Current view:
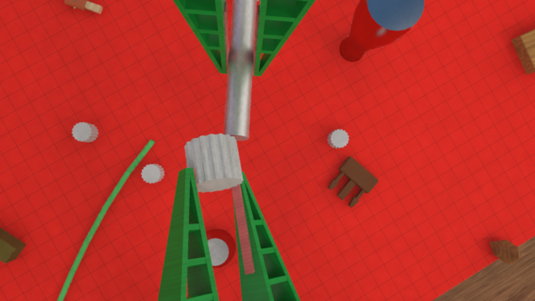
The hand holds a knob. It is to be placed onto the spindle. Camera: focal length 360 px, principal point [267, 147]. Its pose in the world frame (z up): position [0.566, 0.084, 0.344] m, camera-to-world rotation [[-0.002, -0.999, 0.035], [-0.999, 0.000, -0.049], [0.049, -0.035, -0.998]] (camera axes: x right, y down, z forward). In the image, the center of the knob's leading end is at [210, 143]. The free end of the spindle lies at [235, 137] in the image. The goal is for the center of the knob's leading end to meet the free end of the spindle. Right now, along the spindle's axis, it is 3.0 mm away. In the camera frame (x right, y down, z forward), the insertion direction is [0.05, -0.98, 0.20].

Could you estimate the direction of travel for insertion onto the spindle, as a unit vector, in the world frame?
[0.98, -0.06, -0.17]
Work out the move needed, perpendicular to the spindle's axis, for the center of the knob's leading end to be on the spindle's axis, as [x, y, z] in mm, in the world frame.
[-0.9, -8.2, -2.3]
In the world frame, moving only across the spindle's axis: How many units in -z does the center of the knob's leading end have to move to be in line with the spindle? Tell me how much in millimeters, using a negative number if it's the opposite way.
2.3
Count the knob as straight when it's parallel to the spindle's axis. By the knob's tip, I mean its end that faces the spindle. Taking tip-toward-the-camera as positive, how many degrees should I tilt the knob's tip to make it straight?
8 degrees
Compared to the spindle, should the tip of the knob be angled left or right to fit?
Right.
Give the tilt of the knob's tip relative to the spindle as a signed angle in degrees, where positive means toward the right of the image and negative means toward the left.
-12°
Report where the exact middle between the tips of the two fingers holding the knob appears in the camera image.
[213, 171]
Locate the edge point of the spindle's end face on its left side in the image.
[223, 136]
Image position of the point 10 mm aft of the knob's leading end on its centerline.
[214, 171]
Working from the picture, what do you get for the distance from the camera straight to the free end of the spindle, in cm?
12.6 cm
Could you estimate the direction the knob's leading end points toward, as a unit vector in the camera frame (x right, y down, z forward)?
[-0.18, -0.93, 0.31]
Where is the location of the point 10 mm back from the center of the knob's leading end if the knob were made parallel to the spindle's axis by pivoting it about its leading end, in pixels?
[208, 172]
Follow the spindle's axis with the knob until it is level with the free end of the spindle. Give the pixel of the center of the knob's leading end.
[211, 134]
